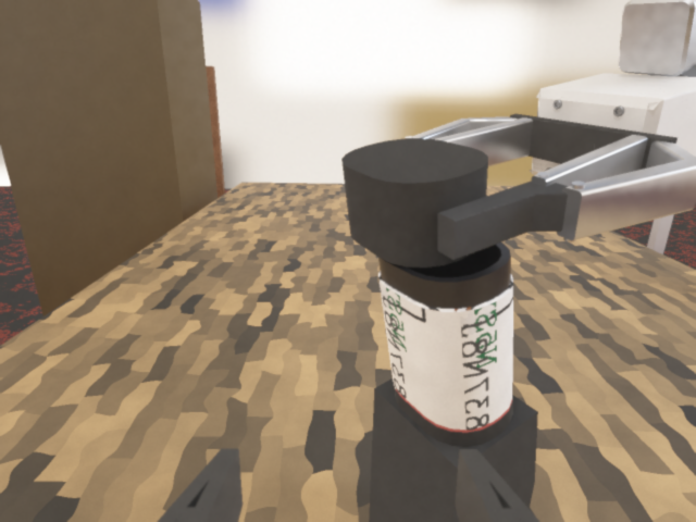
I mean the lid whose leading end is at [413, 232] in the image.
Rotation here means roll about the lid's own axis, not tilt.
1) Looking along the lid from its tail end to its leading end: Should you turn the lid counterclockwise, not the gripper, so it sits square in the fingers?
no

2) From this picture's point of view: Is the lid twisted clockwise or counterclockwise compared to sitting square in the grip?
counterclockwise
